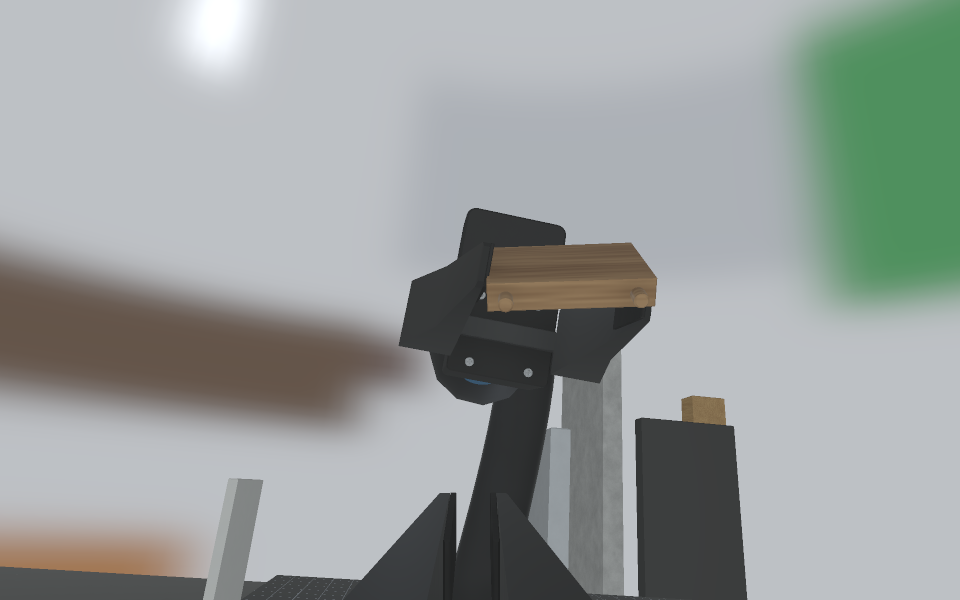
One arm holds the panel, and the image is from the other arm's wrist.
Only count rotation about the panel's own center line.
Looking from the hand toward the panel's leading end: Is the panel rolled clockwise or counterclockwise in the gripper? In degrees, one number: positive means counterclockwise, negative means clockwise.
-15
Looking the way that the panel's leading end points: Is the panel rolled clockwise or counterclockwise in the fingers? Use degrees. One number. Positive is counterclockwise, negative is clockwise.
-15
